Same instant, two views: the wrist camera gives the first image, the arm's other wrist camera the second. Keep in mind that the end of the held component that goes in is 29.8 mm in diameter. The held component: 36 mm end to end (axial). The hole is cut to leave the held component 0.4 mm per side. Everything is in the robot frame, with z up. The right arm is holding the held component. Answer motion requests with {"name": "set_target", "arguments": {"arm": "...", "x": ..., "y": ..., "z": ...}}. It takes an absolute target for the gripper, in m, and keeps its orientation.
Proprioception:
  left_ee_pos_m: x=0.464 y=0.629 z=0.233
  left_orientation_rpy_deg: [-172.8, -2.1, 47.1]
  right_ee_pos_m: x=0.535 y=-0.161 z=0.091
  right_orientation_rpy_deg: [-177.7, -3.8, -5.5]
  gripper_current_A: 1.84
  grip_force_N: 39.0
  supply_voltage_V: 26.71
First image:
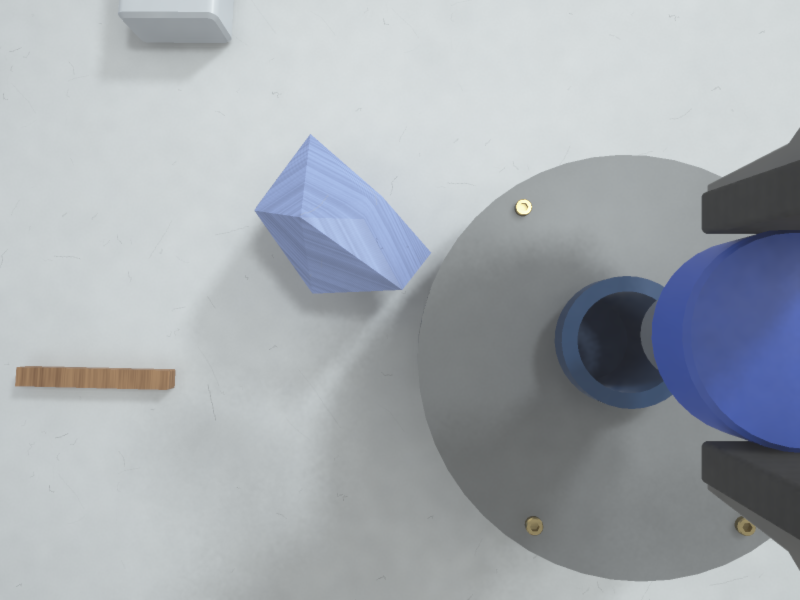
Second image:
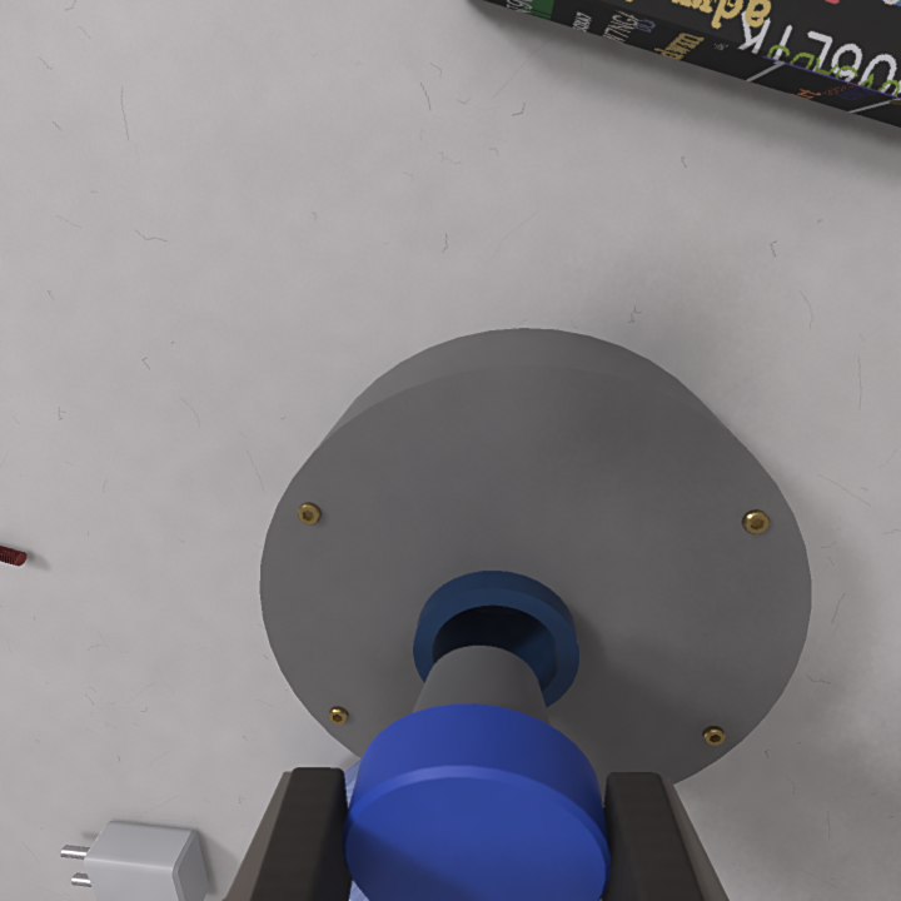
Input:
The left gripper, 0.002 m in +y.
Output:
{"name": "set_target", "arguments": {"arm": "left", "x": 0.464, "y": 0.631, "z": 0.233}}
